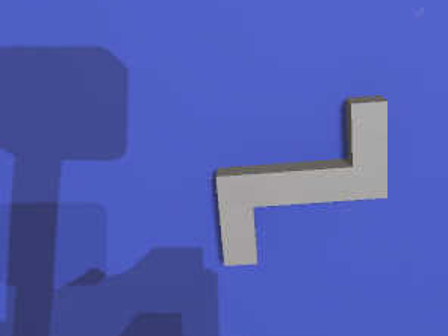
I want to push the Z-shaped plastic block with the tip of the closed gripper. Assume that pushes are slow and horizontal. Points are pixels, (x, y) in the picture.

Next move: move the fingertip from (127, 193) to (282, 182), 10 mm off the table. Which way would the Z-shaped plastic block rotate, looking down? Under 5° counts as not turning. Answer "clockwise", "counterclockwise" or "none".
none
